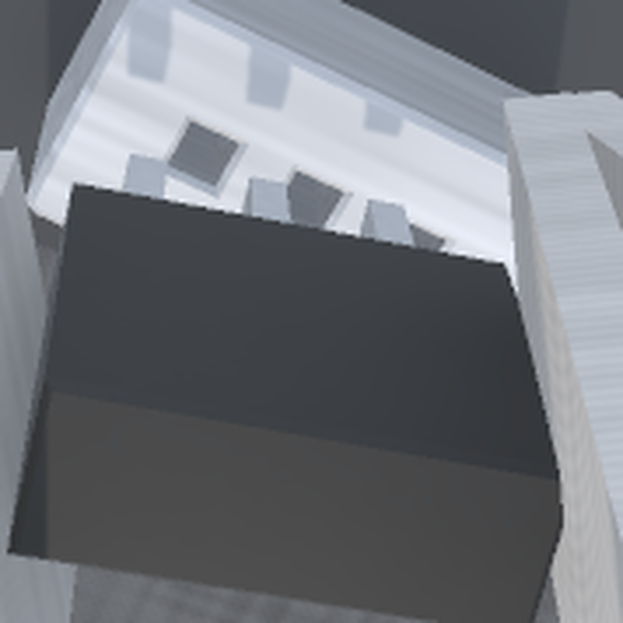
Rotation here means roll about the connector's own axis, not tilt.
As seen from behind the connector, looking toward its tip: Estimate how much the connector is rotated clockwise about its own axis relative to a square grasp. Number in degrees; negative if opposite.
19
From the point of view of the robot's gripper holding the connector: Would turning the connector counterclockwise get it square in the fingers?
yes
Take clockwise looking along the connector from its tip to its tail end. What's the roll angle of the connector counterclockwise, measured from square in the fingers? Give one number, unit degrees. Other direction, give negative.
19
